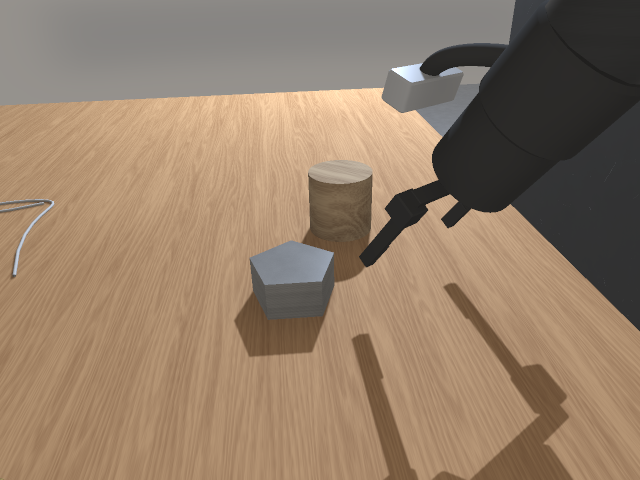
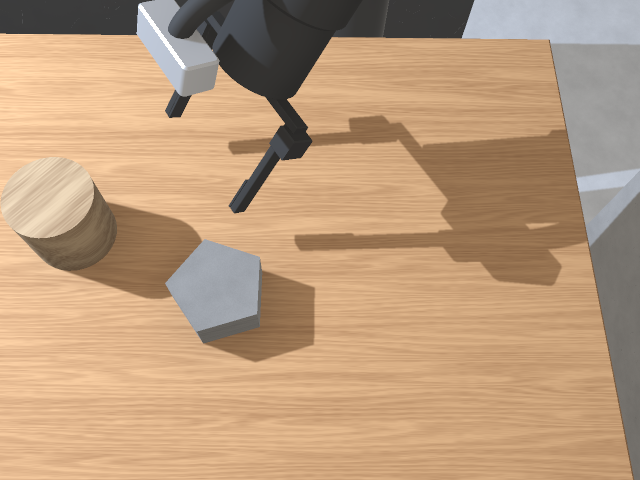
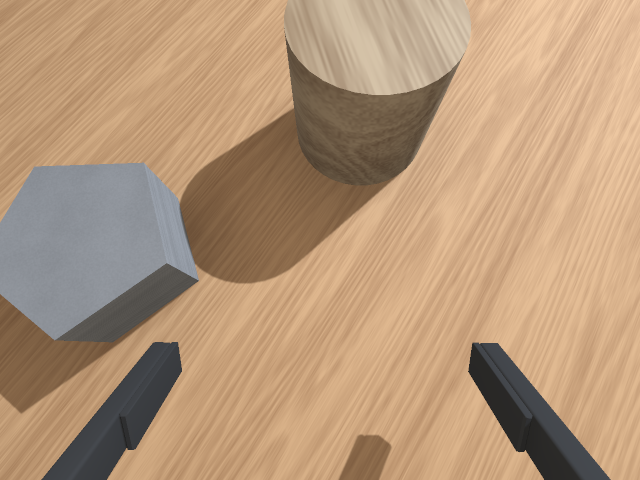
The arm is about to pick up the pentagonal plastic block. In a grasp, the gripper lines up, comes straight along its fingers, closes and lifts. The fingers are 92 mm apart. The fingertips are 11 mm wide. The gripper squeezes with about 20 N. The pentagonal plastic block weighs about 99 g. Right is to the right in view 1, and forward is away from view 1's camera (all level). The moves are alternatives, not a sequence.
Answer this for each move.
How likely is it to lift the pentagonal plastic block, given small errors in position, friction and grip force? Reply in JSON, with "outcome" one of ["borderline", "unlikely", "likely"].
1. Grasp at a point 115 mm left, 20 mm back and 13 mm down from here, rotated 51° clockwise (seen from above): {"outcome": "borderline"}
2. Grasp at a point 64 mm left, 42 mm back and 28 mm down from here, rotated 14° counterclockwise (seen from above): {"outcome": "unlikely"}
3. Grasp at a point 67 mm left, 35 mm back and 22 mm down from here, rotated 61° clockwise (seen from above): {"outcome": "unlikely"}
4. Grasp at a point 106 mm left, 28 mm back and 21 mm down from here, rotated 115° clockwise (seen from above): {"outcome": "likely"}
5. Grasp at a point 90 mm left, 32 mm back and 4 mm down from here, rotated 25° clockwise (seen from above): {"outcome": "unlikely"}
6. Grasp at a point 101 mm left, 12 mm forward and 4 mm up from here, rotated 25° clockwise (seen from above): {"outcome": "unlikely"}
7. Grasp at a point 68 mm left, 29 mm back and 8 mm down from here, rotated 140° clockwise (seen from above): {"outcome": "likely"}
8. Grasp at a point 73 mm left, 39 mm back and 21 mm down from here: {"outcome": "unlikely"}
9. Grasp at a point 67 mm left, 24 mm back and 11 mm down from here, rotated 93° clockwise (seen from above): {"outcome": "unlikely"}
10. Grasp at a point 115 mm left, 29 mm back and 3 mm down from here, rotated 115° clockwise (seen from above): {"outcome": "unlikely"}
